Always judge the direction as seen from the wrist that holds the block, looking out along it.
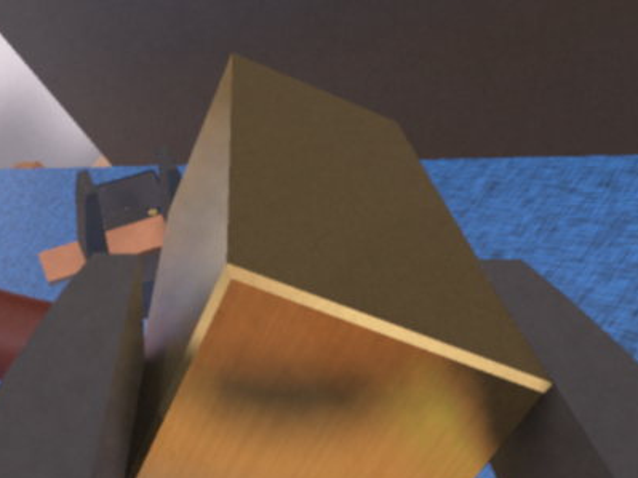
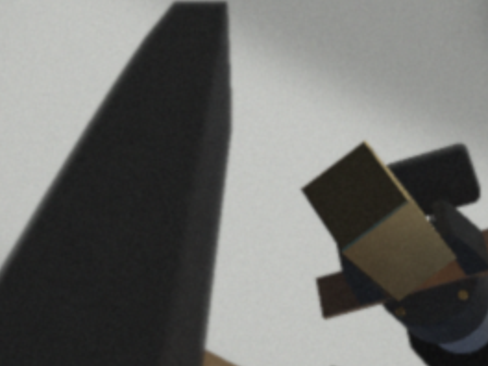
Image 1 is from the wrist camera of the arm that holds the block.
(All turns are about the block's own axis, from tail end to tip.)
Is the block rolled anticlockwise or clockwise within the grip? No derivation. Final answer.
clockwise

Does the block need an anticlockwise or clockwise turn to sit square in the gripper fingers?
anticlockwise
